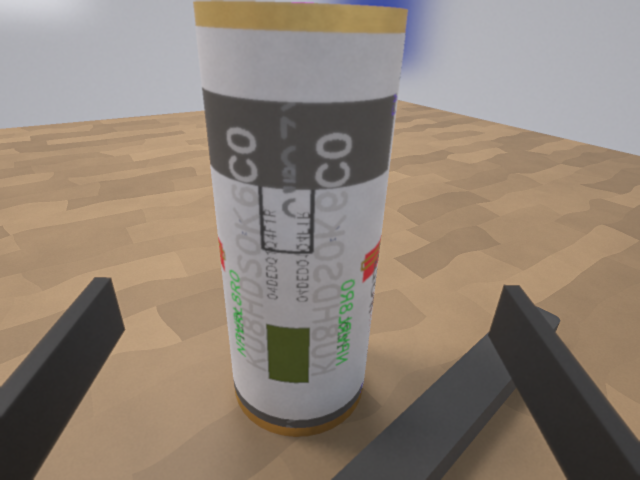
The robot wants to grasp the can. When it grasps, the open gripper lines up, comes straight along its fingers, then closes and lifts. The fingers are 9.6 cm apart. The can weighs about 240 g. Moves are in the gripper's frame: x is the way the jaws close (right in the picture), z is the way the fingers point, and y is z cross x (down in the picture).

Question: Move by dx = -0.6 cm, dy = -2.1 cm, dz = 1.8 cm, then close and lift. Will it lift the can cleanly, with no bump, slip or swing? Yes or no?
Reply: No
